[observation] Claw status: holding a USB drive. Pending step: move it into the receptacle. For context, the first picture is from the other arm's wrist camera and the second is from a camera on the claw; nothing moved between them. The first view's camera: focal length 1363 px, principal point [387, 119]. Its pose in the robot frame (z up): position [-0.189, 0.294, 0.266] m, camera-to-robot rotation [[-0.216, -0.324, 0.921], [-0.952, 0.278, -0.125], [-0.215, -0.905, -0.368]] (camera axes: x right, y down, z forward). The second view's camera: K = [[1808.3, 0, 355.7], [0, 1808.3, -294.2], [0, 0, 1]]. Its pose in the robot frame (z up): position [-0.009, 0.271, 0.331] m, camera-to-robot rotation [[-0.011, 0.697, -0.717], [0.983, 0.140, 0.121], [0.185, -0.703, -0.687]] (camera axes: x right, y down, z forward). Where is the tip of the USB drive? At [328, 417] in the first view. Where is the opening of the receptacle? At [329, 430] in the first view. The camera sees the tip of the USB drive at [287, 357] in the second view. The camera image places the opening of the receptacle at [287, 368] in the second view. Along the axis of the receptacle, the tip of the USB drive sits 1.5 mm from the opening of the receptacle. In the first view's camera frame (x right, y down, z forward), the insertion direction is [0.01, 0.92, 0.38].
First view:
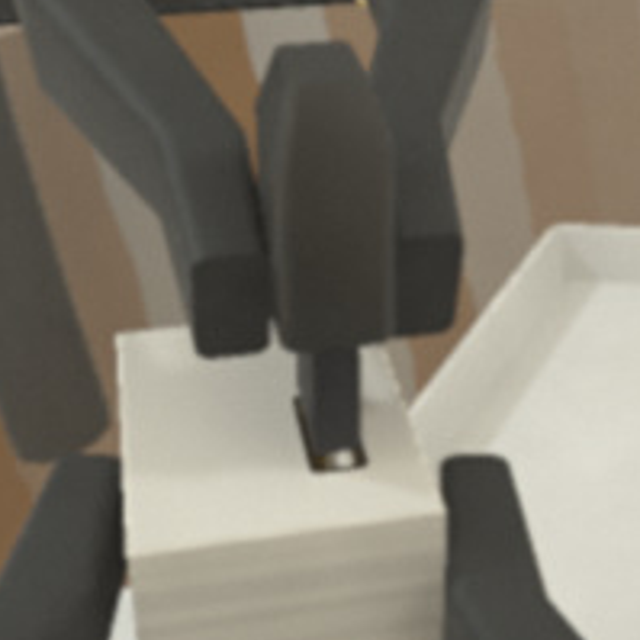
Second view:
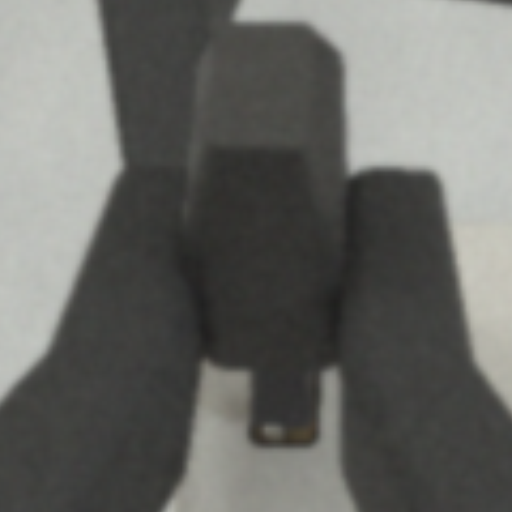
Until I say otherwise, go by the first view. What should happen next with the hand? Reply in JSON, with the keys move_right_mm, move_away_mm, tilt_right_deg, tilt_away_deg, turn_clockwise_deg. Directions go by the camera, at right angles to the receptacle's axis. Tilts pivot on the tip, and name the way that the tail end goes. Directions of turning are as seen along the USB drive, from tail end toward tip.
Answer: {"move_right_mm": 0.0, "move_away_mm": 0.1, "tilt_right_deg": 0, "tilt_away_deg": 0, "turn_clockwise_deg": 0}

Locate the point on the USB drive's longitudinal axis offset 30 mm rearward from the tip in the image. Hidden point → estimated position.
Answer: [321, 130]

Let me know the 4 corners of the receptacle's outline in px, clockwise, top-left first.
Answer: [295, 398], [342, 392], [365, 465], [314, 472]

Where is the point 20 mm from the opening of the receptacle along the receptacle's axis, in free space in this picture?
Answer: [323, 246]

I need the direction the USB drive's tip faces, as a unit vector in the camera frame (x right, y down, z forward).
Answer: [0.00, 0.93, 0.38]

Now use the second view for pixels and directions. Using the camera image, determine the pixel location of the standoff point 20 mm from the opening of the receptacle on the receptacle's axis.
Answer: [276, 230]

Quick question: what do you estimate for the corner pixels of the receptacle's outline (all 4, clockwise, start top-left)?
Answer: [262, 299], [320, 300], [314, 442], [252, 441]

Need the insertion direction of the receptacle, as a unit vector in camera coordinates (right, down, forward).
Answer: [0.02, 0.75, 0.66]

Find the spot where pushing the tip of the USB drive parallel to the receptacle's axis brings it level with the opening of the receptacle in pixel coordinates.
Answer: [288, 367]

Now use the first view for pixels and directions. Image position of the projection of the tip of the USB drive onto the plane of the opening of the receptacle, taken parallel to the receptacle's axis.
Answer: [328, 431]
